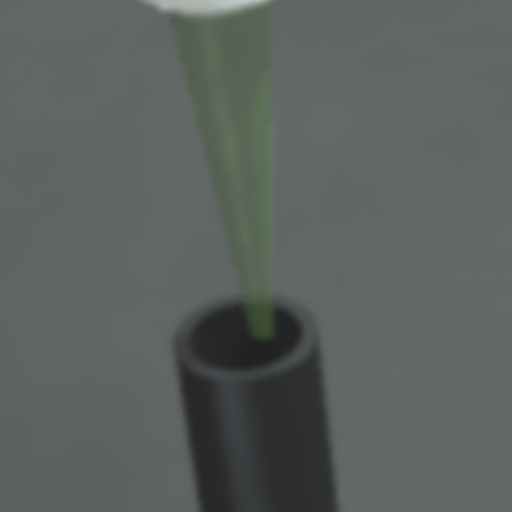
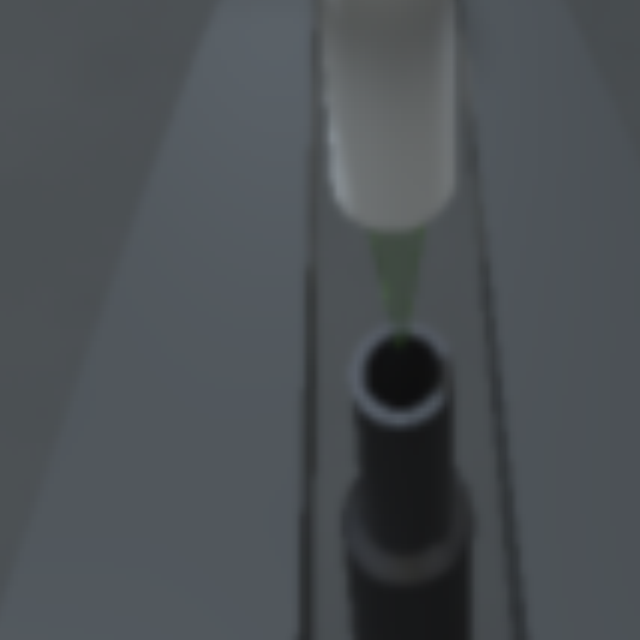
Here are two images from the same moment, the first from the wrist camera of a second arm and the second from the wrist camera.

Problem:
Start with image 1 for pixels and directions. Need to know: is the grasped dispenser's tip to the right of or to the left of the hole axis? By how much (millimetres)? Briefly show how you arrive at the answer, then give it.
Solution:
Leading end at (261, 332), hole at (245, 335)
Gap along the axis ≈ 2.1 mm
Pushed straight in, it lands at (264, 352)
Its miss has a component of 16.6 px to the right
Scale that way ≈ 11.47 px/mm
Offset = 16.6 / 11.47 = 1.4 mm
Answer: Right, 1.4 mm
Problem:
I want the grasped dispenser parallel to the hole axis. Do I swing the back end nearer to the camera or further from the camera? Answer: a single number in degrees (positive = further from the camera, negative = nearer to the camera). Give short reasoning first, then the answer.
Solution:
Leading end at (261, 332)
20 mm back along its center line: (236, 135)
If it were straight, that would be at (236, 135)
The difference has a component of 0.0 px further from the camera
At about 6.45 px/mm, that's 0.0 / 6.45 = 0.0 mm
Its back end leans asin(0.0 / 20) = 0° that way
Answer: 0
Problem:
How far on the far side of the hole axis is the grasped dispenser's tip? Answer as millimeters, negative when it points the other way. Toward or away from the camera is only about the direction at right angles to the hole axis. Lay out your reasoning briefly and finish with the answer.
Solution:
Image 1: leading end at (261, 332), hole at (245, 335)
Image 2: leading end at (400, 338), hole at (402, 371)
Let g be the gap along the axis, d the offset away from image 1's camera, and s the offset to the right in image 1
s ≈ 1.4 mm
In image 1 it looks 0.1 mm out along the axis: 0.81 g + 0.59 d = 0.1
In image 2 it looks 3.7 mm out along the axis: 0.46 g - 0.78 d + 0.42 s = 3.7
Solving: g = 2.1 mm, d = -2.7 mm
Answer: -2.7
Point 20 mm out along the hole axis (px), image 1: (219, 141)
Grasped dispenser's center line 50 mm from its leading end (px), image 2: (391, 96)
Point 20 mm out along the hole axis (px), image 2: (398, 285)
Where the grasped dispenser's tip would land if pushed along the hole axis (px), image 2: (401, 347)
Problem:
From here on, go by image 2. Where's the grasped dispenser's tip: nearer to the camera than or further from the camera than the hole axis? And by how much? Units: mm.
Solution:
Further, 3.1 mm
